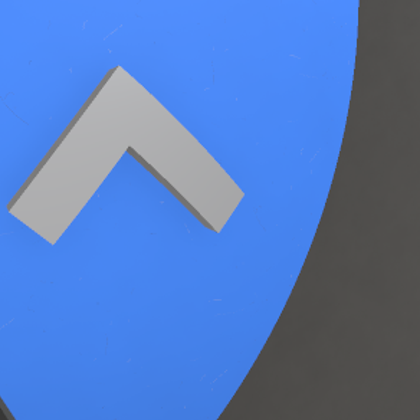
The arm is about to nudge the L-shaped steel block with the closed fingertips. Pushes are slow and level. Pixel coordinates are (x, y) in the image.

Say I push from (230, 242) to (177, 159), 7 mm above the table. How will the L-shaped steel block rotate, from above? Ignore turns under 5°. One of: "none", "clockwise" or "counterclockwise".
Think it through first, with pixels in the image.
In the image, it goes mostly up.
The center of mass is at (134, 161).
The push's line passes right of the center of mass.
Pushing up, right of the center of mass, turns it counterclockwise.
Answer: counterclockwise
